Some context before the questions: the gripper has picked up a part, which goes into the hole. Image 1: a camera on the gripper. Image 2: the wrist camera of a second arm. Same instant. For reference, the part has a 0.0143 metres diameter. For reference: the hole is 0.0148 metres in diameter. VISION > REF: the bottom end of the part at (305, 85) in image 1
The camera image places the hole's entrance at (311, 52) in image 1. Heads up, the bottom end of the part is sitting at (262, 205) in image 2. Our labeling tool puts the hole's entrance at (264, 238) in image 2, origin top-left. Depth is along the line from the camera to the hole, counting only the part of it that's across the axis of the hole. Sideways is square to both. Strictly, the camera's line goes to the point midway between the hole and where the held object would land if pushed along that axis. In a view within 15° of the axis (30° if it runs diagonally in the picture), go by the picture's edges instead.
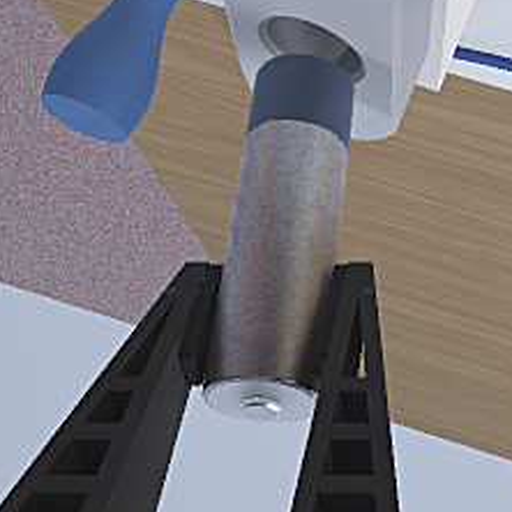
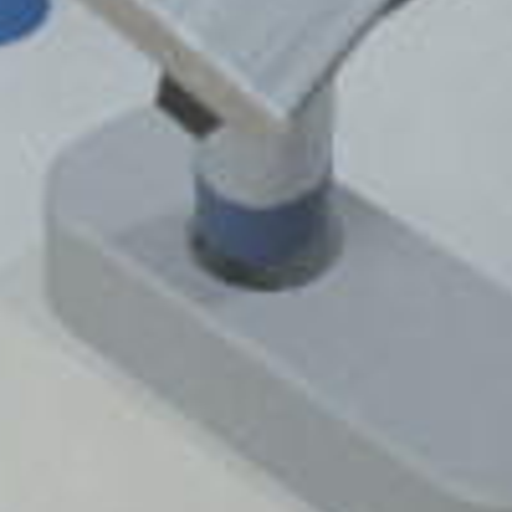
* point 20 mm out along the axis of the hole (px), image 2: (274, 90)
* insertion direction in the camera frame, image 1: [0.30, -0.89, 0.35]
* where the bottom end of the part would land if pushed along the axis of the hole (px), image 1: (320, 53)

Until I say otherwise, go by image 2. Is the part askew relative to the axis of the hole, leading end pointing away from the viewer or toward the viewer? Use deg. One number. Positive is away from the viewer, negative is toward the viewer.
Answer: 20

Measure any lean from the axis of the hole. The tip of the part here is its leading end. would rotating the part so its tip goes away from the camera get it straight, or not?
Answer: no
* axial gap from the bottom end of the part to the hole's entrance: 5.8 mm

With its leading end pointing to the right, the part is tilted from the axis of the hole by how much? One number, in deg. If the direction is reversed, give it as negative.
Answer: 2
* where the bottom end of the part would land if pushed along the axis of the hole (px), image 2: (259, 246)
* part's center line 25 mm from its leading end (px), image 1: (286, 229)
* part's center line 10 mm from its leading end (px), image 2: (262, 156)

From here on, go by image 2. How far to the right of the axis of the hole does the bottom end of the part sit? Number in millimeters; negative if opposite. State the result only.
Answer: -0.5
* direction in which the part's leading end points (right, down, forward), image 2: [0.04, 0.44, 0.90]
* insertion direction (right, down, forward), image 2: [-0.01, 0.71, 0.70]
